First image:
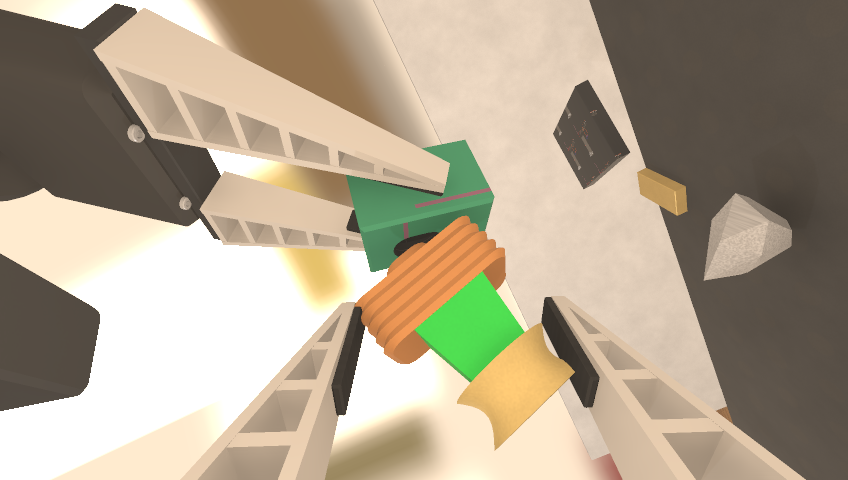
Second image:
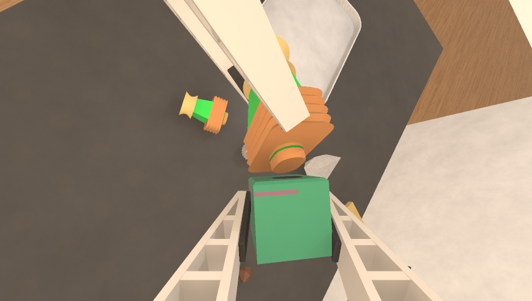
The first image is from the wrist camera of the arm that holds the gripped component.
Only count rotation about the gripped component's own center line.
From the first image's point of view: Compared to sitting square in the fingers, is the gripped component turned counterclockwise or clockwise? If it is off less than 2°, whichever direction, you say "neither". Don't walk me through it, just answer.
Counterclockwise
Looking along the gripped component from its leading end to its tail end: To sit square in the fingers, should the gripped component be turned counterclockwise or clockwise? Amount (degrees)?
14° counterclockwise
